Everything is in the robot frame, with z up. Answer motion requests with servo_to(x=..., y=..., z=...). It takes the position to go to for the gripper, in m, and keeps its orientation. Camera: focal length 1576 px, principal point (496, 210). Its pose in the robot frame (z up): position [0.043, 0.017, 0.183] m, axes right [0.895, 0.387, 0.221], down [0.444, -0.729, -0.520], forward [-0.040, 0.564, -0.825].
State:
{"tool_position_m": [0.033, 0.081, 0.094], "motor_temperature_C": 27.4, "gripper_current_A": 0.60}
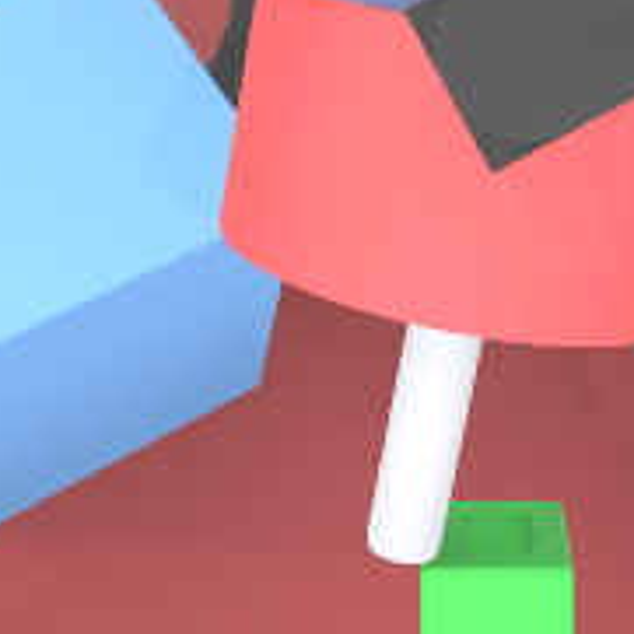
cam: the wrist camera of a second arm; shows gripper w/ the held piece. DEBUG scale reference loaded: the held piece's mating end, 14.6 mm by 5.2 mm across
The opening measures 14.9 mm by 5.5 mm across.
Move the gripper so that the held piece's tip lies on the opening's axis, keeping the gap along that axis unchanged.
servo_to(x=0.039, y=0.085, z=0.093)
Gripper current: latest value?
0.60 A
